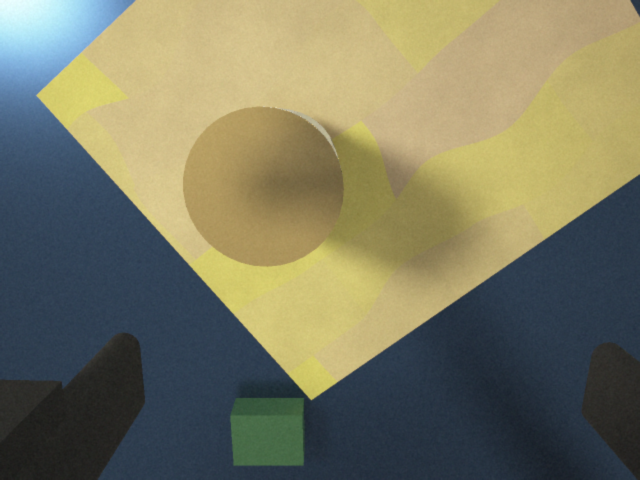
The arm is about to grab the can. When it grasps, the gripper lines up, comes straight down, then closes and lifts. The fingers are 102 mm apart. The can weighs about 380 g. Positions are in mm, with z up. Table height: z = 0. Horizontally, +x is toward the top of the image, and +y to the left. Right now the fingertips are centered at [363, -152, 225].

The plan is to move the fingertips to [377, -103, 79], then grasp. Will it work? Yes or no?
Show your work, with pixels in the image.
Open fingertips: [154, 201] and [346, 205]
Their height above the table: 79 mm
Way in: clear.
The fingers overlap it by 31 mm from their tips.
Width at the pads: 72 mm
Once gripped, the pads press on it about 5° from head-on.
Weight: about 380 g
Center of mass: [275, 175], 12 mm horizontally from the middle of where it's gripped
The pads can hold that.
Answer: Yes
